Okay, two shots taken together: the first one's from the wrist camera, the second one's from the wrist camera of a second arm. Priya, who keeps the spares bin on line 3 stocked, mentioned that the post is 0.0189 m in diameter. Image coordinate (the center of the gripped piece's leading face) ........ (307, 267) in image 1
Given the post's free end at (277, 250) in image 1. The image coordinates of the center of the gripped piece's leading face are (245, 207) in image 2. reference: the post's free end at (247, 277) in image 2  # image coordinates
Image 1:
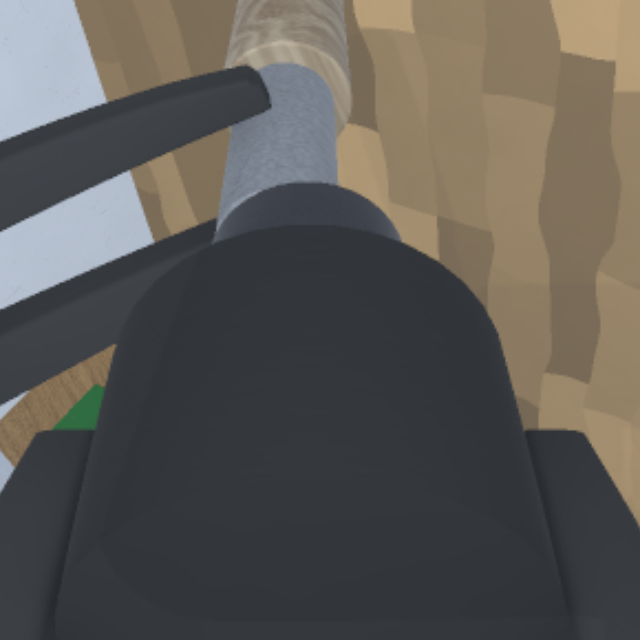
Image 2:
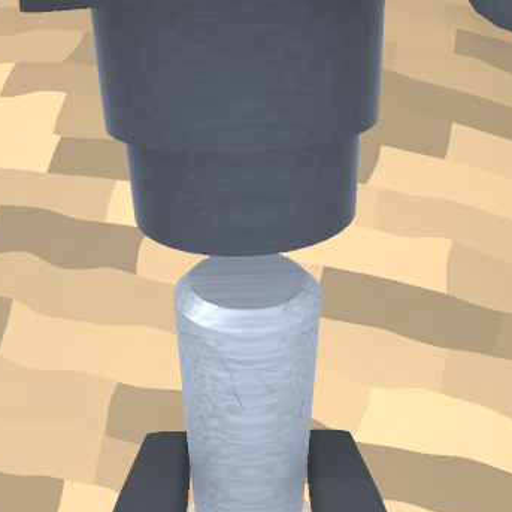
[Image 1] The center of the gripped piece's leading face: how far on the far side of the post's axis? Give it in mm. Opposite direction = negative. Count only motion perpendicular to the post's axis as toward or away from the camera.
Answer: -2.2

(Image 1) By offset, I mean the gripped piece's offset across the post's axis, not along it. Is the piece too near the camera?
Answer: Yes

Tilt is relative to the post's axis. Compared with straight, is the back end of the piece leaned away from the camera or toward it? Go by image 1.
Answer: Toward the camera

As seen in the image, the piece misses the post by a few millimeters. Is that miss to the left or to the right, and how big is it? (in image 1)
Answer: To the right, 4.3 mm

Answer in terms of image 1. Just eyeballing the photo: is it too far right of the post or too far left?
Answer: It's too far right.
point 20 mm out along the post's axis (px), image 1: (273, 334)
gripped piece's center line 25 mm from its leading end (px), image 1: (308, 380)
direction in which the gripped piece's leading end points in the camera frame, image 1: [-0.01, -0.70, 0.72]
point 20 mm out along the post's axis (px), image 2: (247, 125)
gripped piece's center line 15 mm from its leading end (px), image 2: (240, 92)
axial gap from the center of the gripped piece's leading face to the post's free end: 7.6 mm
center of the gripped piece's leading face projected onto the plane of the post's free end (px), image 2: (245, 258)
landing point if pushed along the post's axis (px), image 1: (307, 238)

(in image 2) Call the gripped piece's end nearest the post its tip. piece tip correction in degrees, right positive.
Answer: -2

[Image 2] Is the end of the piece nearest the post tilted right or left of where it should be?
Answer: right
